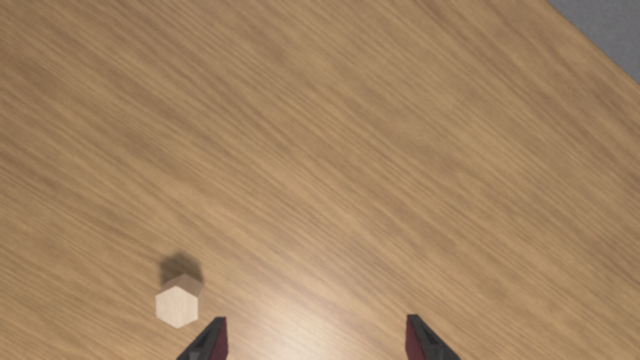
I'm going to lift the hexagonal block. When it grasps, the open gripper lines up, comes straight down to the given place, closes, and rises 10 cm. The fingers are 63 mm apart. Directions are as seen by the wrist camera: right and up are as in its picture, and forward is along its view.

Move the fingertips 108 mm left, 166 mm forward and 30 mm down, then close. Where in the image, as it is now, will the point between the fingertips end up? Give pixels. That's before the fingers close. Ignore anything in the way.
(177, 289)

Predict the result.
It's held firmly, and lifts cleanly.
